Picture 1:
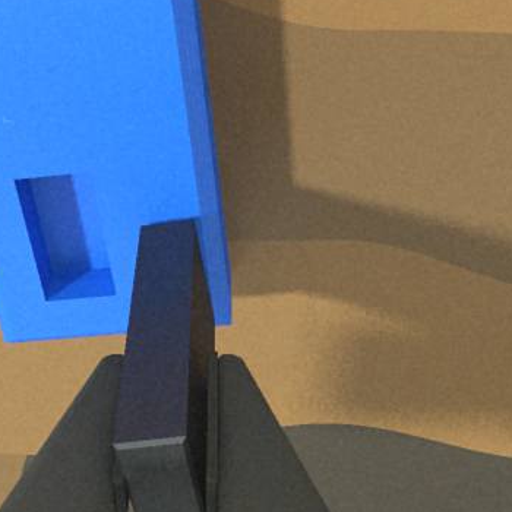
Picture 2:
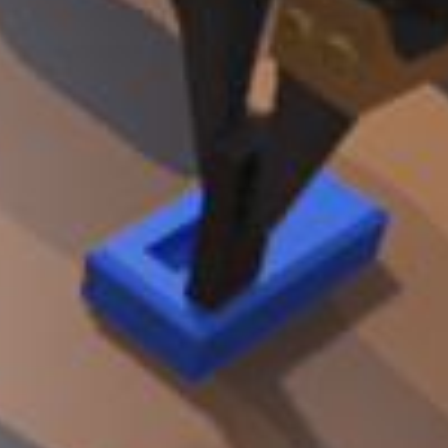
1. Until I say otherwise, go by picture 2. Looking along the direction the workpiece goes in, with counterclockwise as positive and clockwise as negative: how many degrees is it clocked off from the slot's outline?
3°

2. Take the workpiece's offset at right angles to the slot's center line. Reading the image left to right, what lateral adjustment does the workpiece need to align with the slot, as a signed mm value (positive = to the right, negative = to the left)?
-7 mm

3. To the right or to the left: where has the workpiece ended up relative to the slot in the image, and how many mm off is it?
To the right, 7 mm

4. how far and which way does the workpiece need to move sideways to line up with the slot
7 mm left

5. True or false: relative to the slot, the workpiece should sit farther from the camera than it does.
True

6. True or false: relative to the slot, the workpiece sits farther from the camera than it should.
False

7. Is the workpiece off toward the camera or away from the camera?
toward the camera

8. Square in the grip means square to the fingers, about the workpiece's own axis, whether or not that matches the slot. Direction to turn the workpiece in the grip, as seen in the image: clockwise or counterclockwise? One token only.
clockwise

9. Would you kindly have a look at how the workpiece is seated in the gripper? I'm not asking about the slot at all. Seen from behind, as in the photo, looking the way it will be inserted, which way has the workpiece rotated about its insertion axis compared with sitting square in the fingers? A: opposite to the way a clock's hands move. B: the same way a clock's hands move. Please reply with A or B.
A
